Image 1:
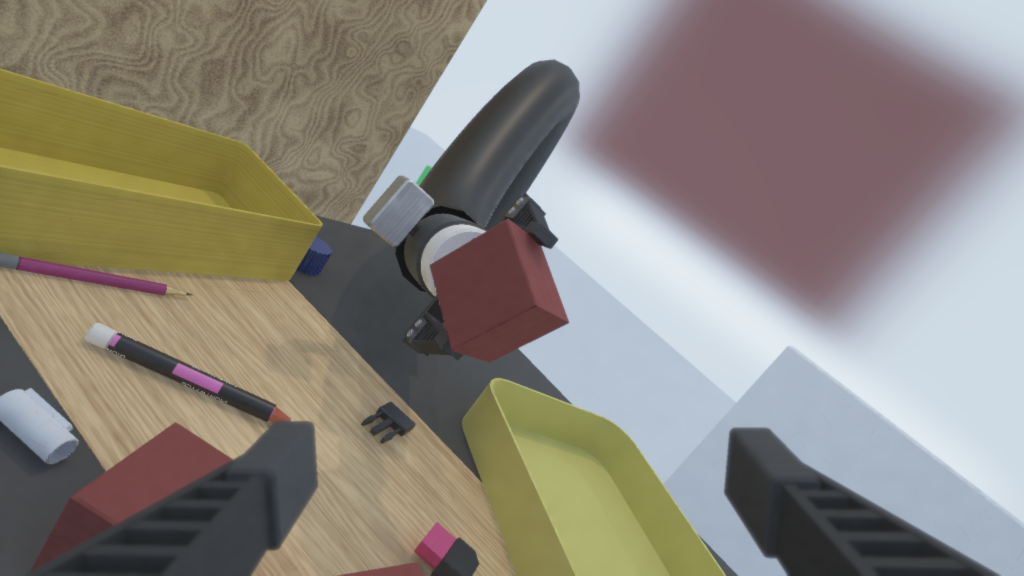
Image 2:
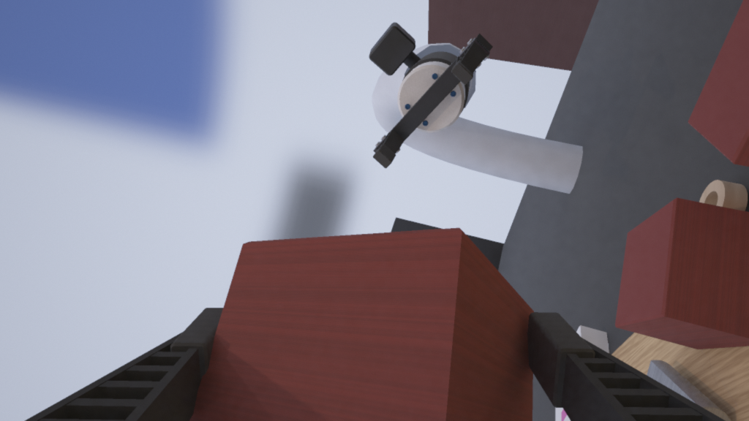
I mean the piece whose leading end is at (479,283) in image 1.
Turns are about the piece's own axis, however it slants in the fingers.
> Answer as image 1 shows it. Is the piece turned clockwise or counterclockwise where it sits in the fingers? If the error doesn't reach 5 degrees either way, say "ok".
Clockwise

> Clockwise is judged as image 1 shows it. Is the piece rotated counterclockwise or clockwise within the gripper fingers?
Clockwise
